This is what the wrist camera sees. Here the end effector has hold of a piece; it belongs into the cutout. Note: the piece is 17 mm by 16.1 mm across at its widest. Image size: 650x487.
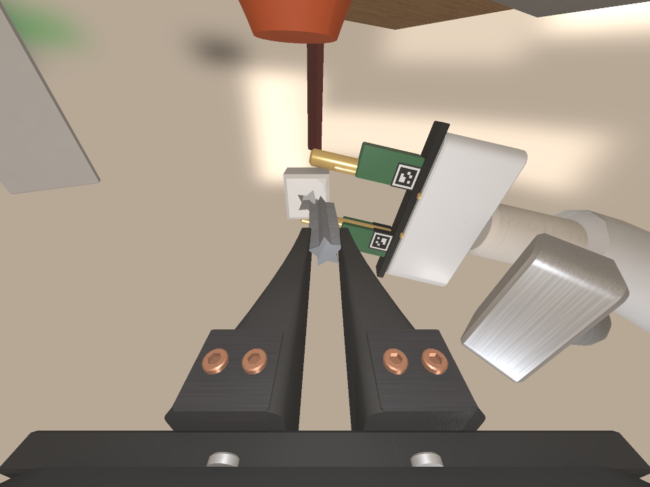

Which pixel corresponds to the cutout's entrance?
(309, 202)
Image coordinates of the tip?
(322, 208)
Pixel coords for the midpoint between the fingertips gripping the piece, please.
(324, 238)
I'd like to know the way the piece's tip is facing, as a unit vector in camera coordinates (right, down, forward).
[-0.05, -0.51, 0.86]
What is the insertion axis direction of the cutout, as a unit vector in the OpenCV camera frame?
[0.00, -0.52, 0.85]
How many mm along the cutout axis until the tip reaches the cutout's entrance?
11.8 mm
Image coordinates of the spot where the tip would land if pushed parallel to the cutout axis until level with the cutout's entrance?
(322, 201)
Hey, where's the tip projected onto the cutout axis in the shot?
(308, 208)
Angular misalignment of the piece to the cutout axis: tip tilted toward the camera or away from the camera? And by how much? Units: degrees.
Away, 1 deg
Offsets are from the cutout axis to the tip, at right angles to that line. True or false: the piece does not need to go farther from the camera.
False
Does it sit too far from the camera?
No.
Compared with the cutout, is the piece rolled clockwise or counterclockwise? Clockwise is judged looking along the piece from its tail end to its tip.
Counterclockwise
